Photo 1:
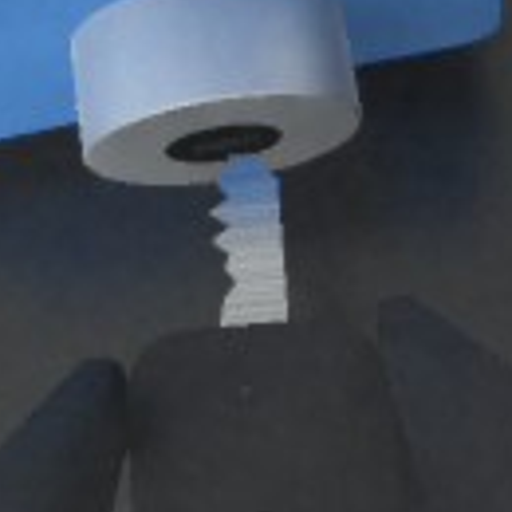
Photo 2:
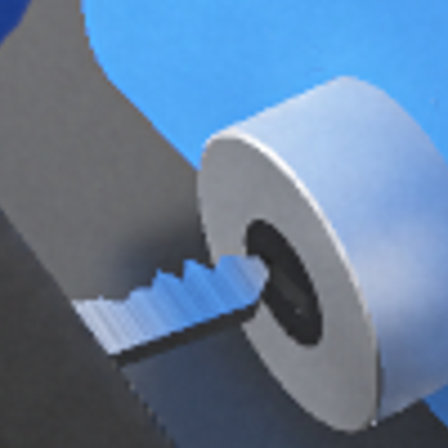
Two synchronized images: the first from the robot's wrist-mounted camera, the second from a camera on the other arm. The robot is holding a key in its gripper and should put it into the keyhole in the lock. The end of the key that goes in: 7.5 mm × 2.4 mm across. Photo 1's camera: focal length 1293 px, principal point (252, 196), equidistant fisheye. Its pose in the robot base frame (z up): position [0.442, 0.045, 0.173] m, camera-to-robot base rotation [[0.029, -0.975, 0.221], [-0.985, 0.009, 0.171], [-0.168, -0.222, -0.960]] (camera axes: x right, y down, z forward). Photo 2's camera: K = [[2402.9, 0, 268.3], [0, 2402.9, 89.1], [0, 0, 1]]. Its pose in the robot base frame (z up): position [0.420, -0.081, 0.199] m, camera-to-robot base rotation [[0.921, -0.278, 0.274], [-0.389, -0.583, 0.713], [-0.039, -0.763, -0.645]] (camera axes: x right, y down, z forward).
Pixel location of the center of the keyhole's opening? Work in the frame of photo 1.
(223, 144)

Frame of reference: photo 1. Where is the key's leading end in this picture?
(241, 159)

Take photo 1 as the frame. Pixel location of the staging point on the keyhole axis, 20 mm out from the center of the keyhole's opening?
(250, 318)

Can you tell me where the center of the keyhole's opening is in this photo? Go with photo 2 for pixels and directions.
(283, 283)

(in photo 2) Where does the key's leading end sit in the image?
(263, 274)

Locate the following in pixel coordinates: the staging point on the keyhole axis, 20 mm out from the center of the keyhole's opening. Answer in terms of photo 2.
(103, 372)

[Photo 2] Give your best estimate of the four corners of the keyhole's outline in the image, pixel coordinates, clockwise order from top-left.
(259, 248), (306, 296), (307, 319), (261, 270)

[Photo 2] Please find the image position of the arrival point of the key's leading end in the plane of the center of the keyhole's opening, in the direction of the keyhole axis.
(295, 258)

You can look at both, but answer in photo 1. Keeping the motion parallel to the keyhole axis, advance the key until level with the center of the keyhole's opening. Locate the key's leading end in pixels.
(236, 126)

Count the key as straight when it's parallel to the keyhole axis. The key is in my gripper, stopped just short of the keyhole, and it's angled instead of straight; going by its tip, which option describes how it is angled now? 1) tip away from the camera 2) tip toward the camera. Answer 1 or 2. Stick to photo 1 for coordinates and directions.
1

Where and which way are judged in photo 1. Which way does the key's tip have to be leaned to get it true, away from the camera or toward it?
Toward

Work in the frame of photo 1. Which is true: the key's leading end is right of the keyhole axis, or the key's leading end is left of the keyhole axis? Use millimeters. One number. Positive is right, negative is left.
2

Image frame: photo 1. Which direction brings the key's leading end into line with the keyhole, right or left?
left

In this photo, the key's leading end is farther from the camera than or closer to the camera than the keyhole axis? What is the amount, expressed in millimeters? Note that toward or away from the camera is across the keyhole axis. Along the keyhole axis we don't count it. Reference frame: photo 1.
closer, 6 mm

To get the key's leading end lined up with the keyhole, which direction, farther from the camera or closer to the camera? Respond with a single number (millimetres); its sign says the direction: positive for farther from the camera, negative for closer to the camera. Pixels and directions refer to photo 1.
6

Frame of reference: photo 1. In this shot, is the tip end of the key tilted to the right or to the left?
It's tilted to the right.

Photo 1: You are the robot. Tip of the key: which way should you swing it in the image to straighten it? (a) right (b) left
b

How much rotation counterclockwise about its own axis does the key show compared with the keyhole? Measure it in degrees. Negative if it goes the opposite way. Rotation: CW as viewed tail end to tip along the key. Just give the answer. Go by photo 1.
-5

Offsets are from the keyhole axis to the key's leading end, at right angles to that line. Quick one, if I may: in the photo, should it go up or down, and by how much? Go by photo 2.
Down, 2 mm

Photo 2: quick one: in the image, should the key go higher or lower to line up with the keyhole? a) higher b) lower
b
